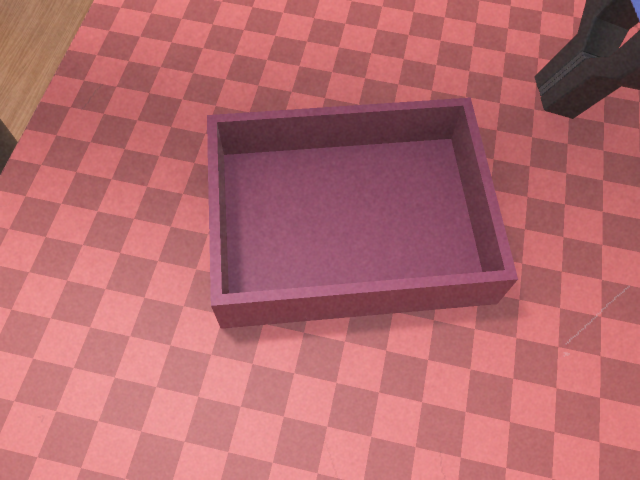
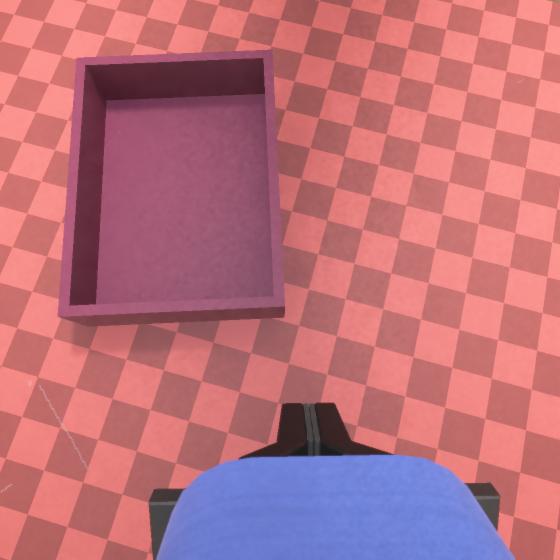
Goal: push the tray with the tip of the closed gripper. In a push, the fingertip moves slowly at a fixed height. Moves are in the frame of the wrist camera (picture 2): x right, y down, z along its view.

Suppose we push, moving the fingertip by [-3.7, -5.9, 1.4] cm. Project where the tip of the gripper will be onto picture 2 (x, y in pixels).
[214, 267]

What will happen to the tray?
It slides along with almost no turn.

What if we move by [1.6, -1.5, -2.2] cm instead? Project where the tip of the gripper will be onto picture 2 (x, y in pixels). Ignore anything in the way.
[362, 401]

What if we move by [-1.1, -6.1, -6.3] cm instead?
[278, 252]

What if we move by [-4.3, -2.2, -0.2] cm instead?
[191, 366]
